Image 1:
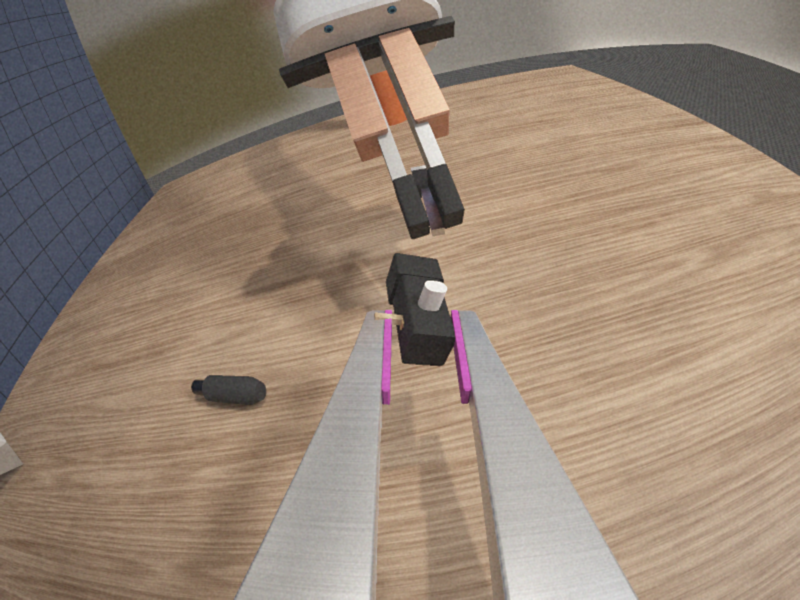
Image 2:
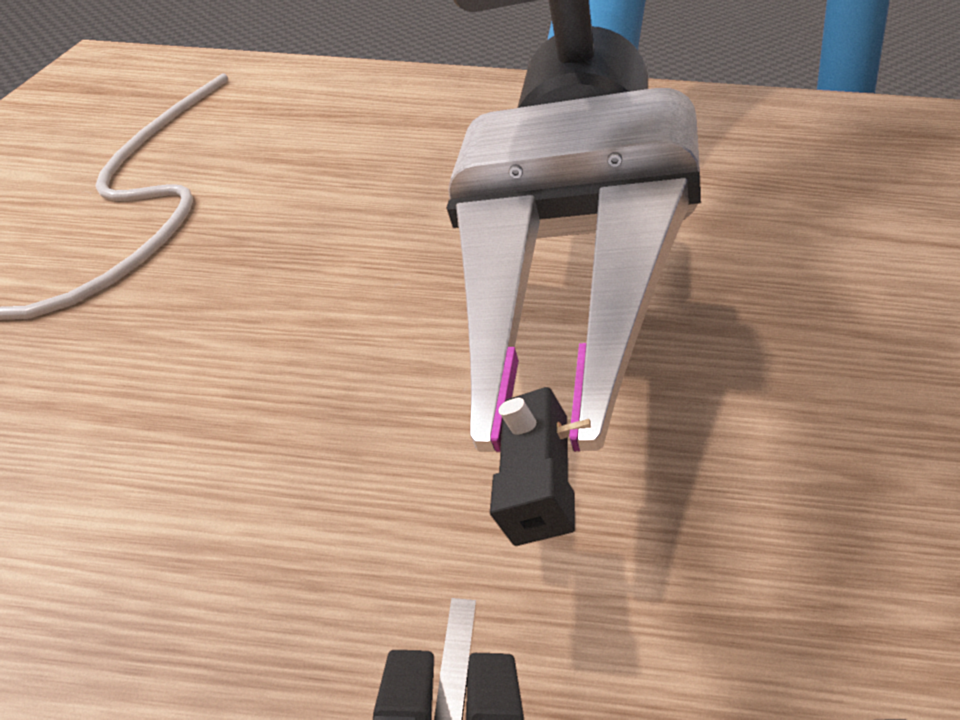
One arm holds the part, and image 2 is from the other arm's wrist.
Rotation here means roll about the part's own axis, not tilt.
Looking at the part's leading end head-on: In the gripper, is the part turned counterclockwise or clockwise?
Counterclockwise
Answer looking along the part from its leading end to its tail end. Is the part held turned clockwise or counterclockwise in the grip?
Counterclockwise
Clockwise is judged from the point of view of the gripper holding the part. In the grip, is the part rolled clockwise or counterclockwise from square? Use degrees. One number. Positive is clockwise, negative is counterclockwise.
15
